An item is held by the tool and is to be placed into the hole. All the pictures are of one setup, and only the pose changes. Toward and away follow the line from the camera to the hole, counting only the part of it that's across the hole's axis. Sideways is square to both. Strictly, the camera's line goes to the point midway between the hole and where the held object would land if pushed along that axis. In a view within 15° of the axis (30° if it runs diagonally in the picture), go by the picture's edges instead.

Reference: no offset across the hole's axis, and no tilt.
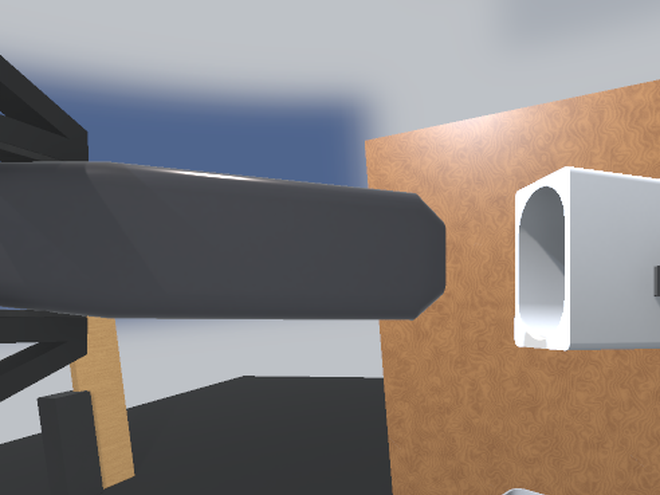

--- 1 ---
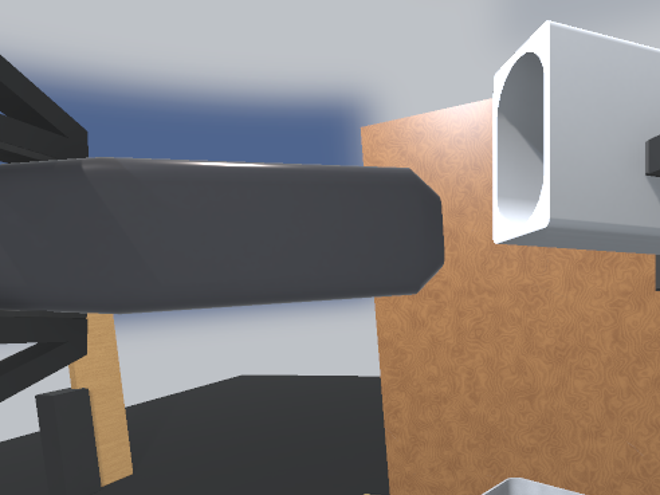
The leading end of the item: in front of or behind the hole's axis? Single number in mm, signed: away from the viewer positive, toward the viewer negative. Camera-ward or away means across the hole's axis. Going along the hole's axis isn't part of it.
2.2
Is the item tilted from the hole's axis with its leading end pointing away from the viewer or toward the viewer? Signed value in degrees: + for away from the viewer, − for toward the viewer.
3
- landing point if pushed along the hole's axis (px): (496, 236)

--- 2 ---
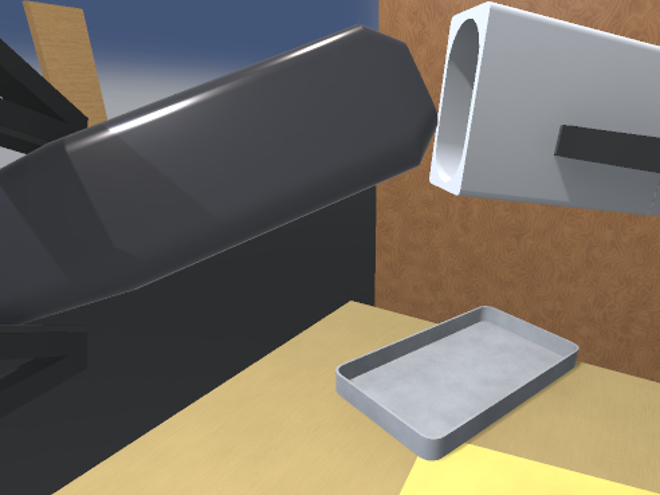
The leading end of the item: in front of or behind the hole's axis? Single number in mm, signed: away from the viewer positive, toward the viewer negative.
-14.6
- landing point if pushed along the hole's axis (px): (498, 99)

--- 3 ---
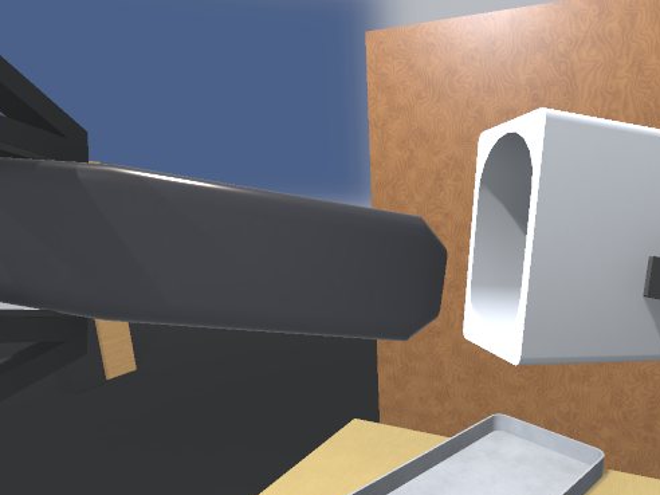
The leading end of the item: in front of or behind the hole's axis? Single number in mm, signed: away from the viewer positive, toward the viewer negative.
13.7
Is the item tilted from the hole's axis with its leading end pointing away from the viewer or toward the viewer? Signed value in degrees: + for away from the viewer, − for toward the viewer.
0
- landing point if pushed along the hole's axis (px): (448, 283)

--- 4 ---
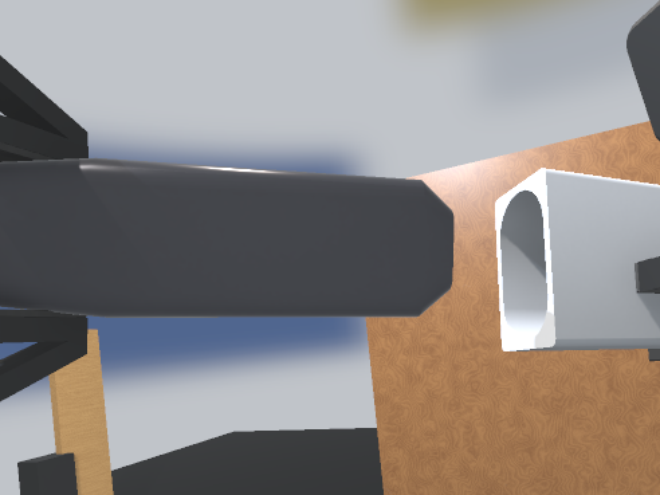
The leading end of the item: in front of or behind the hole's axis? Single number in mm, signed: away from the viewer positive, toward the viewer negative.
-5.7
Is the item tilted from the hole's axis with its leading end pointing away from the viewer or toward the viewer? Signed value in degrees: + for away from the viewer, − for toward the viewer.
-7
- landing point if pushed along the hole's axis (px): (545, 256)

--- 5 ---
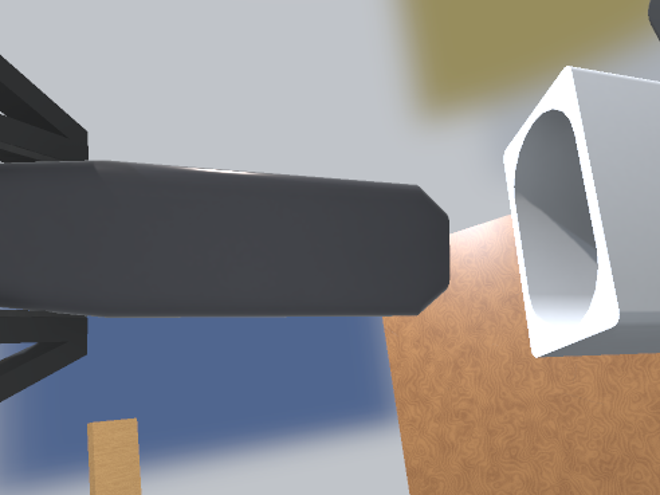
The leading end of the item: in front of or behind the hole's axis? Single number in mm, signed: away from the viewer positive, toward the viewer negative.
17.6
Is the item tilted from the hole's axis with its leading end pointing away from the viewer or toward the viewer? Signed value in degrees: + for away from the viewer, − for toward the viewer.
0
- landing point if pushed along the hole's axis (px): (477, 253)

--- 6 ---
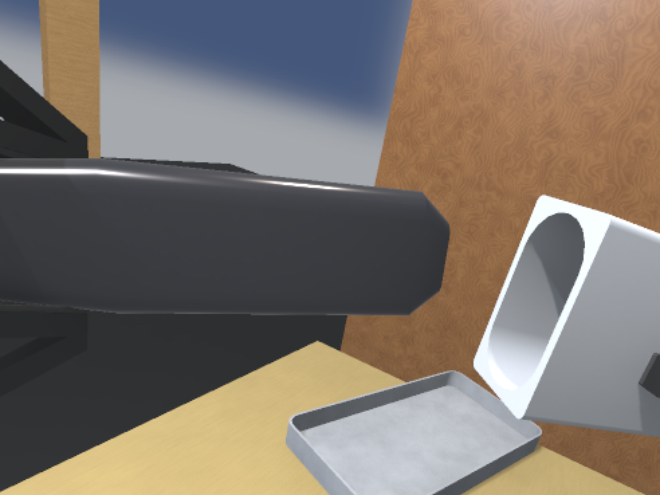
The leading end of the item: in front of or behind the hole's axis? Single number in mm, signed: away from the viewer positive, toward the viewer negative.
11.6
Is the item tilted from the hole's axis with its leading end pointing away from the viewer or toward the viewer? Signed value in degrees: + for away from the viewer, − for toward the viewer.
-2
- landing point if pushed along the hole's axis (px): (490, 271)

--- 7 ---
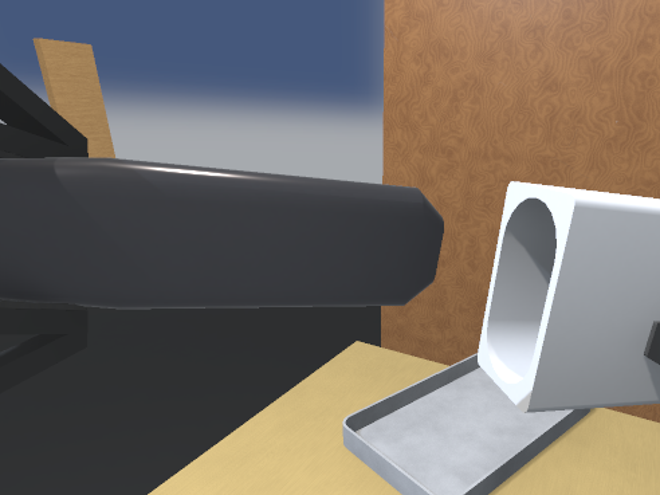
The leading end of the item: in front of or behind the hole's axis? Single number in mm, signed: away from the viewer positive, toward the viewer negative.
14.2
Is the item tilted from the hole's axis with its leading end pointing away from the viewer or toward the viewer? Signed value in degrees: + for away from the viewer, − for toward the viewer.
4
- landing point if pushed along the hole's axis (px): (470, 252)
